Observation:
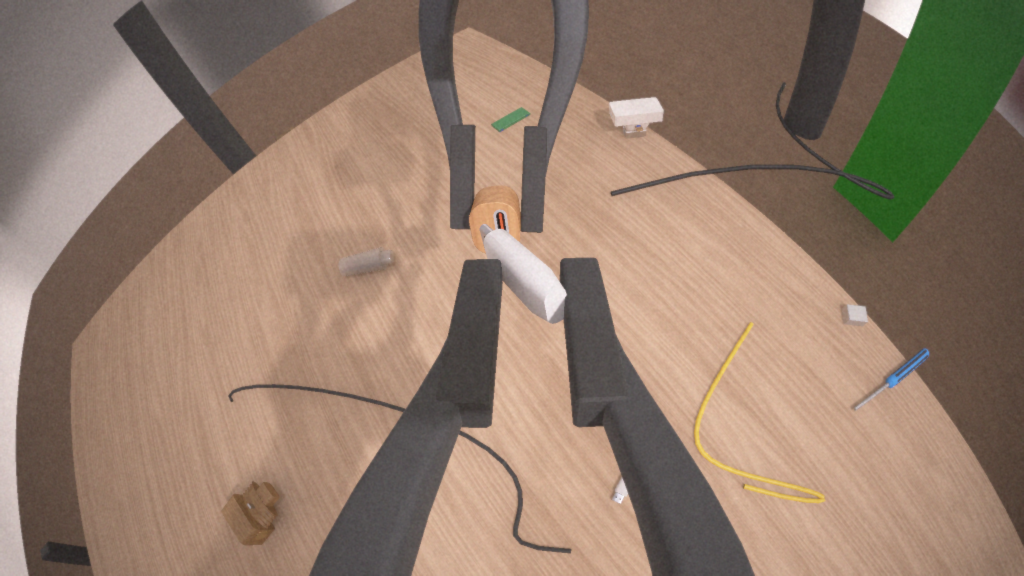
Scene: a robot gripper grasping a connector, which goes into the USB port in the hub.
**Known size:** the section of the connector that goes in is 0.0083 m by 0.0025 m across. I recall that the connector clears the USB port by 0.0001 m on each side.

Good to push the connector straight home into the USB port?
No. Swing the connector's back end 27° to the left and 8° further from the camera, pivoting on its tip. Twist it 4° clockwise, as seen from its back end. Shift the connector 4 mm to the right and 12 mm further from the camera. Then push it straight in.

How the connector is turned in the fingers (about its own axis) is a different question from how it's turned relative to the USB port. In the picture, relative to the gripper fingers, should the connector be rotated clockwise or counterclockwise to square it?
It should be rotated clockwise.

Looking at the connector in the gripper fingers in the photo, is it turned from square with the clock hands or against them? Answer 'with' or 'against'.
against

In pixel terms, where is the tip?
(486, 238)

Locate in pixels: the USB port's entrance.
(501, 223)

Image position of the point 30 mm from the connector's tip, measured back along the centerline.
(545, 295)

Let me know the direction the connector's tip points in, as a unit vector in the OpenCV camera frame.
[-0.44, -0.47, 0.77]

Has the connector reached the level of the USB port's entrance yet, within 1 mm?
no

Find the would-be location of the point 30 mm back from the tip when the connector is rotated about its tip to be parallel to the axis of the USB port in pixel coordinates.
(472, 311)

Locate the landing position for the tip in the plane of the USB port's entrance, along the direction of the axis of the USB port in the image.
(495, 190)
